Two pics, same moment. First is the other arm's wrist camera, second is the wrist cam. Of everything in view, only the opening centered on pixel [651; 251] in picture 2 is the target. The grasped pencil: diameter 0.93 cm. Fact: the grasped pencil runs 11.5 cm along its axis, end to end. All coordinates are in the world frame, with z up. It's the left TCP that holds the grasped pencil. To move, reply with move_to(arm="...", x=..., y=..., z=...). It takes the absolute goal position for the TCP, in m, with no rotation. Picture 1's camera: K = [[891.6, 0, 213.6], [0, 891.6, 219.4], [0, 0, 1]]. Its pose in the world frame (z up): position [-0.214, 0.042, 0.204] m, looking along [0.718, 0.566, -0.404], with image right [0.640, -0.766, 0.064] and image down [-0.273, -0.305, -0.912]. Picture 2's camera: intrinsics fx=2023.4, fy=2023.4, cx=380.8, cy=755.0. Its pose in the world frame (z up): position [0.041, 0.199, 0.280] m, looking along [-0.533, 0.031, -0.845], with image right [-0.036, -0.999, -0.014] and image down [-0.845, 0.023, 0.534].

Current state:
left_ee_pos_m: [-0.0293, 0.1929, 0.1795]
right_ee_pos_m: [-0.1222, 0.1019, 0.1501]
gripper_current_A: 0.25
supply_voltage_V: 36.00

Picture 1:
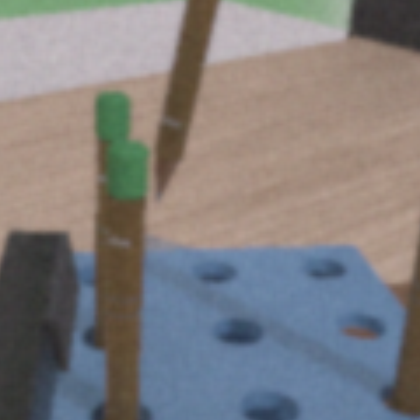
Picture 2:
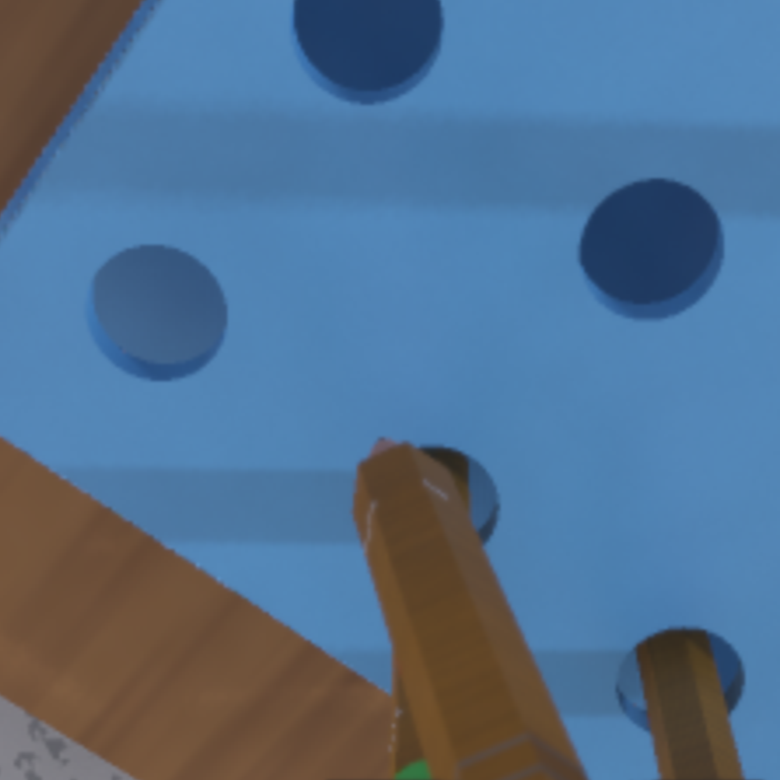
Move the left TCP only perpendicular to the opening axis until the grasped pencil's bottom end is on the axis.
move_to(arm="left", x=-0.0230, y=0.1643, z=0.1795)
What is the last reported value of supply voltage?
36.00 V
